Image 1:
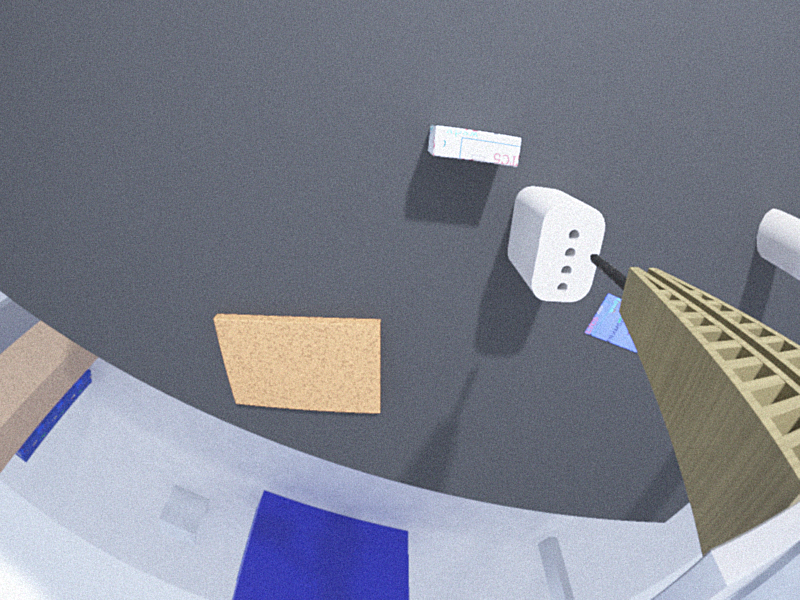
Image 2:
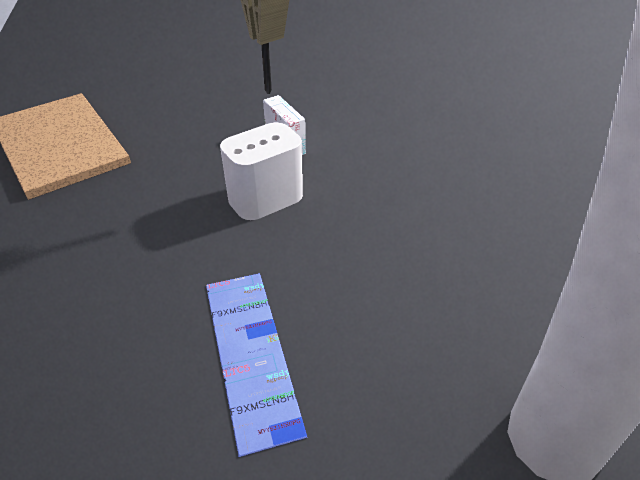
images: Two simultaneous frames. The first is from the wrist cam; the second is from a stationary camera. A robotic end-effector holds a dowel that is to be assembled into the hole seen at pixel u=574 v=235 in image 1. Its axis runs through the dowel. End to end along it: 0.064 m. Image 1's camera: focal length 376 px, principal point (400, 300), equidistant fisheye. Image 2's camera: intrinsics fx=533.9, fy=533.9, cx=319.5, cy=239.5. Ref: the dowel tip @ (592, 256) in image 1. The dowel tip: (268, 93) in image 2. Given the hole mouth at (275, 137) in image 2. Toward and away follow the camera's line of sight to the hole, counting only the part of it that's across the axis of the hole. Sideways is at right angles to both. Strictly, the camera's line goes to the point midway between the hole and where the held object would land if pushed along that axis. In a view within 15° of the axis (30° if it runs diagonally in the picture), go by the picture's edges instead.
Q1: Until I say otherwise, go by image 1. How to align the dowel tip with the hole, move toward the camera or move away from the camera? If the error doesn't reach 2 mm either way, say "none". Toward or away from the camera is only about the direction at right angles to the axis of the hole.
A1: away

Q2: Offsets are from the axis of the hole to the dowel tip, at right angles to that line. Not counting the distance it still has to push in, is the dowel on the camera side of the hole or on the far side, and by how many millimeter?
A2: On the camera side, 5.5 mm.

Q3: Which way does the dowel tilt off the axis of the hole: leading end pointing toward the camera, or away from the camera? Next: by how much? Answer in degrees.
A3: 0°
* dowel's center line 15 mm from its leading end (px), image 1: (607, 268)
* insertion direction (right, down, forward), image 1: [0.00, -0.45, 0.89]
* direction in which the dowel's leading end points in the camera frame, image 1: [0.00, -0.45, 0.89]
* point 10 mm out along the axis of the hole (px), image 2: (274, 126)
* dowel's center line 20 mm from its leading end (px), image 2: (266, 66)
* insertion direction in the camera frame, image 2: [0.00, 0.71, 0.70]
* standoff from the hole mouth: 33.5 mm
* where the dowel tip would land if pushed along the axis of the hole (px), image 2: (271, 133)
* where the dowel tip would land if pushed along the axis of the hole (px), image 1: (564, 234)
